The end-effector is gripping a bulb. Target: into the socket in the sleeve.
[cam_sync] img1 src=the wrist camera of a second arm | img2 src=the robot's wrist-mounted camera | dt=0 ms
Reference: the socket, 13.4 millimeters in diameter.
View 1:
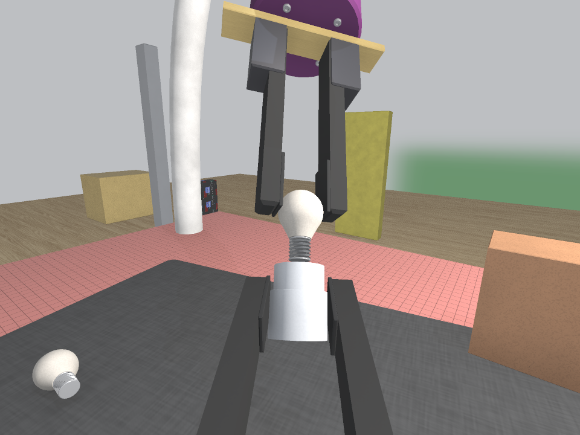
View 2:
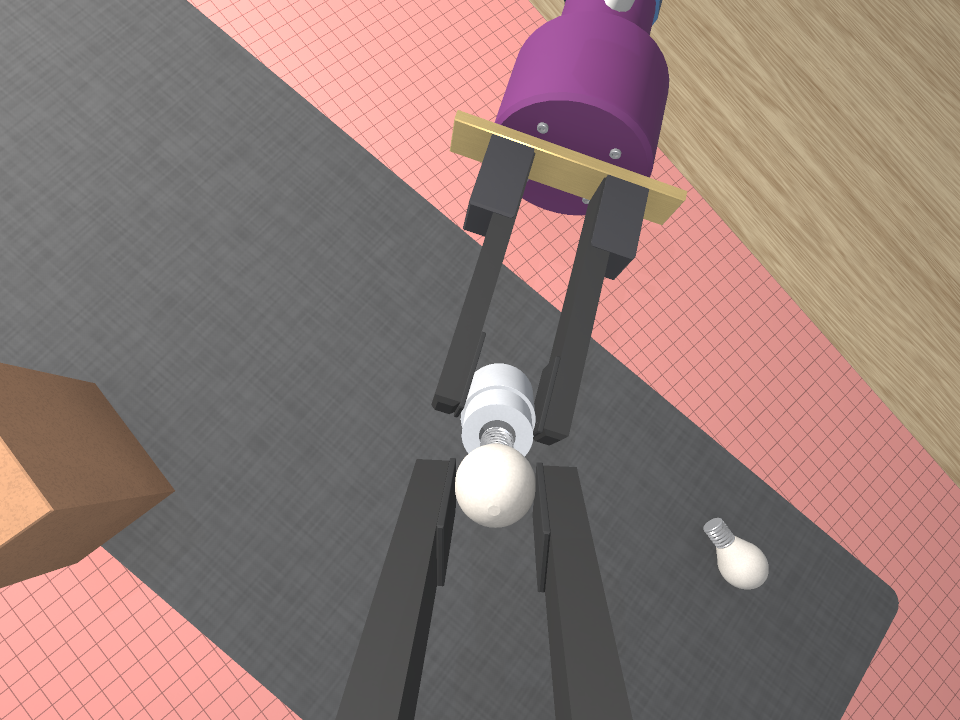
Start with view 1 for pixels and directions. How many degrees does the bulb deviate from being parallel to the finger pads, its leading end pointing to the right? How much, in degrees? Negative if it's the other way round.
0
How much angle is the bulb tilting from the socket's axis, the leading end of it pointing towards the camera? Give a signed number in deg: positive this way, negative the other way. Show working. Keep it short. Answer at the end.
Leading end at (299, 260)
30 mm back along its center line: (300, 207)
If it were straight, that would be at (300, 207)
The difference has a component of 0.0 px further from the camera
At about 0.62 px/mm, that's 0.0 / 0.62 = 0.0 mm
Its tail end leans asin(0.0 / 30) = 0° that way
So: 0
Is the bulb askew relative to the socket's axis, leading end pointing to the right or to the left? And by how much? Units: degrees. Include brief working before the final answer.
Leading end at (299, 260)
30 mm back along its center line: (300, 207)
If it were straight, that would be at (300, 207)
The difference has a component of 0.0 px to the left
At about 1.8 px/mm, that's 0.0 / 1.8 = 0.0 mm
Its tail end leans asin(0.0 / 30) = 0° that way
So: 0 degrees
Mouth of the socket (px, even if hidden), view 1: (299, 266)
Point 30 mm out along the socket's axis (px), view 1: (300, 212)
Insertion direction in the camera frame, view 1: [-0.03, 0.95, -0.31]
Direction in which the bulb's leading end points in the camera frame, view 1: [-0.03, 0.95, -0.31]
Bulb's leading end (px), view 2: (497, 440)
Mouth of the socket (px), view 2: (497, 436)
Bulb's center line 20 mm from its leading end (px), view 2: (495, 472)
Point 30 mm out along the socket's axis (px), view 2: (495, 485)
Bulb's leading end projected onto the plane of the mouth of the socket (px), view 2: (497, 436)
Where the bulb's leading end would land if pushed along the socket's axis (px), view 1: (299, 266)
